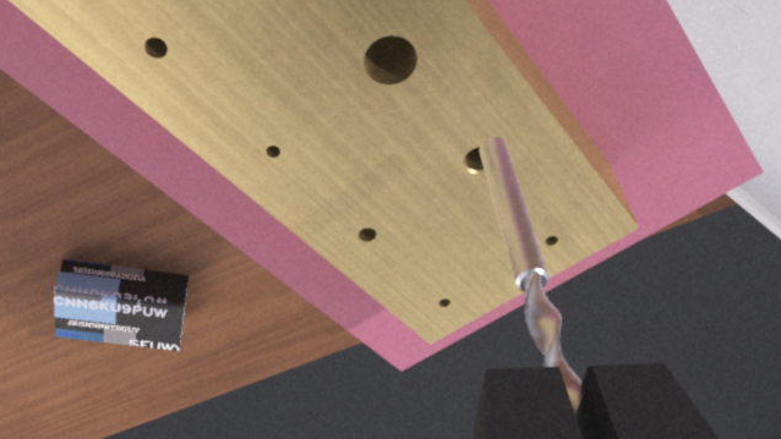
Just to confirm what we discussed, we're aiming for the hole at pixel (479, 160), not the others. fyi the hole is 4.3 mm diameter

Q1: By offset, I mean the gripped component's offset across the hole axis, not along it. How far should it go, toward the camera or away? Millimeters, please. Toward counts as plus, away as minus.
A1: -9.8 mm
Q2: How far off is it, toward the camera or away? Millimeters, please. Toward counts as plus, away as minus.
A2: +9.8 mm
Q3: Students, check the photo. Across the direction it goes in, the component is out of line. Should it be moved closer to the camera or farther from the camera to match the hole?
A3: Farther
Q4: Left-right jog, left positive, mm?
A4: 2.3 mm
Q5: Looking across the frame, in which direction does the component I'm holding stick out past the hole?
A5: To the right.
